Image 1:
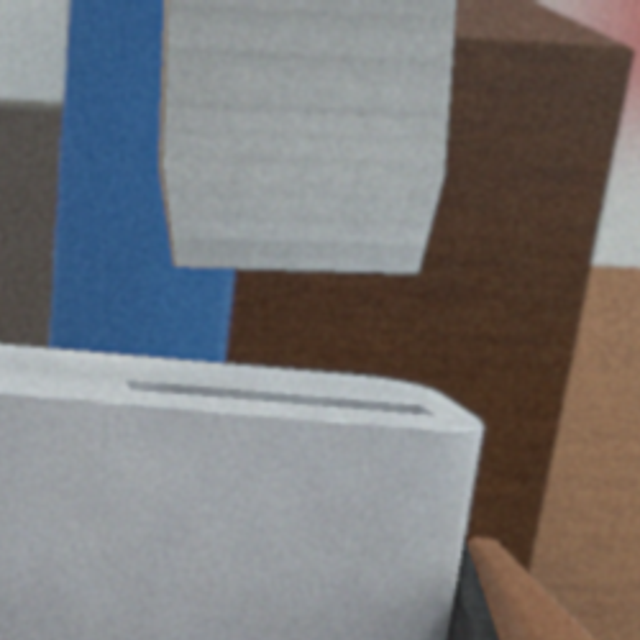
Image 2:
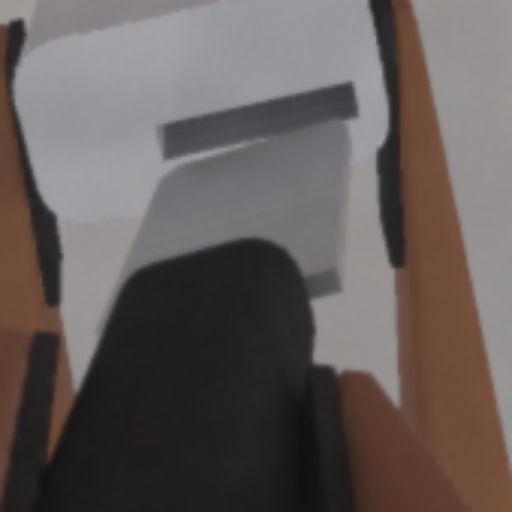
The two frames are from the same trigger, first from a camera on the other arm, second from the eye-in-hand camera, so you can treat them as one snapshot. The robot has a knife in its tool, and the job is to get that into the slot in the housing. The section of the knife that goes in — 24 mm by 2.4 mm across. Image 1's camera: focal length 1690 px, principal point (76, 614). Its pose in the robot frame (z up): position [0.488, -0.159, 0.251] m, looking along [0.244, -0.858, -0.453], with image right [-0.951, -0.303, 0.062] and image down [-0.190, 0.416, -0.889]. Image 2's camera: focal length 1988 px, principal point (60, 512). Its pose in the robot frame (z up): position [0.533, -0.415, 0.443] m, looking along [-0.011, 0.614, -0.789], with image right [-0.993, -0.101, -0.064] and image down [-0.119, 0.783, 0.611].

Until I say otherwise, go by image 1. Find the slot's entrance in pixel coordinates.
(279, 397)
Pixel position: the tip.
(296, 269)
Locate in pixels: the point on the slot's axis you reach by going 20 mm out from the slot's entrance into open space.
(311, 159)
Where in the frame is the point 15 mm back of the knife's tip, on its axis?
(306, 84)
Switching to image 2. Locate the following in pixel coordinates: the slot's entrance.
(256, 121)
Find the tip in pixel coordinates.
(258, 146)
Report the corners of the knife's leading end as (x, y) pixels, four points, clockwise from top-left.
(178, 164), (338, 118), (340, 127), (181, 173)
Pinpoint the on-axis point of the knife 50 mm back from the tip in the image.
(231, 253)
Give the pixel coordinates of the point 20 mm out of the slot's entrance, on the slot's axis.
(260, 169)
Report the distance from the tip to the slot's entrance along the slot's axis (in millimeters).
11 mm
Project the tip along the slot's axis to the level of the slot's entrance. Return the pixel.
(256, 121)
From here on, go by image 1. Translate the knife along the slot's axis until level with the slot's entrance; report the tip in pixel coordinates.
(279, 397)
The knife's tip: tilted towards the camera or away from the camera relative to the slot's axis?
Towards
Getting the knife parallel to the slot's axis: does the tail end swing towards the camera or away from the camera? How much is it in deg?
Towards, 4.8°
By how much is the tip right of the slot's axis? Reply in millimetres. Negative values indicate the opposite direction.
0
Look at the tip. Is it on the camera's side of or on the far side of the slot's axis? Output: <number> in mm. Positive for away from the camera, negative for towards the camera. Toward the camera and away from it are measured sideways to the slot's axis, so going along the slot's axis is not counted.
0
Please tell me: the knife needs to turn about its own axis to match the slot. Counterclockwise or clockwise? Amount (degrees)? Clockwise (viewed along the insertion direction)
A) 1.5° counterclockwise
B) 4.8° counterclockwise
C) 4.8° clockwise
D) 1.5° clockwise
C
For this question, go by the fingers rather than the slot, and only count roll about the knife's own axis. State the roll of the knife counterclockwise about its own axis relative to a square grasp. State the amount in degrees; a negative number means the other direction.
24.6
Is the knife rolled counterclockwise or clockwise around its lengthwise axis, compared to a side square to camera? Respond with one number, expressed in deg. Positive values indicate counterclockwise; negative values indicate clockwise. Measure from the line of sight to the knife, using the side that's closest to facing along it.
16.1
